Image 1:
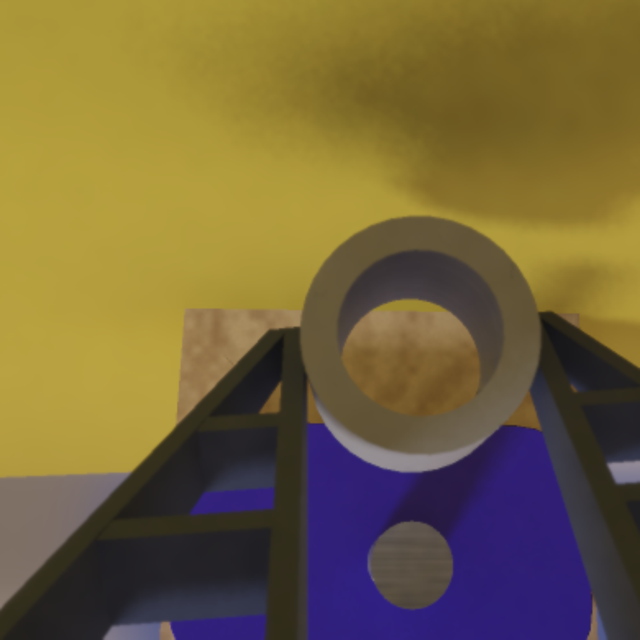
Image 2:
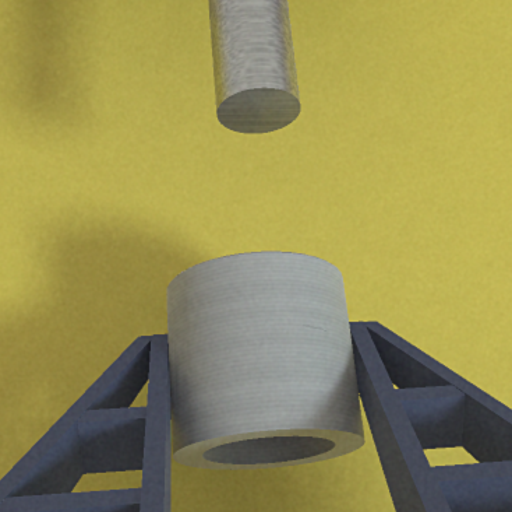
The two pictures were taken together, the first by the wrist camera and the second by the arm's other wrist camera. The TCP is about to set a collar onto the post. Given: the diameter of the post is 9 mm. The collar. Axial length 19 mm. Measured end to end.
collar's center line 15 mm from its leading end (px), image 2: [265, 411]
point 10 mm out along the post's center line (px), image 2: [267, 195]
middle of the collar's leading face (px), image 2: [254, 285]
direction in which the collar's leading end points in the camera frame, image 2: [-0.07, -0.89, 0.45]
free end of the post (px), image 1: [412, 564]
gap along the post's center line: 12 mm
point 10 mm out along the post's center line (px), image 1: [416, 565]
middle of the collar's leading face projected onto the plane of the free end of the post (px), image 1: [405, 385]
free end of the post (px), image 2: [258, 111]
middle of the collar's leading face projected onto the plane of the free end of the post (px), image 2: [246, 195]
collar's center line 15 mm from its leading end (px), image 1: [418, 340]
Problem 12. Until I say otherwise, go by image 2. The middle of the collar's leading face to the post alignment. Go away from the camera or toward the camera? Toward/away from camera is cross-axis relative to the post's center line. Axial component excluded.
toward
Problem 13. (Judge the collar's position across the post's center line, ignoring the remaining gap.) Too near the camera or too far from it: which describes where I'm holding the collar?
Too far from it.
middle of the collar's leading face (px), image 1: [410, 367]
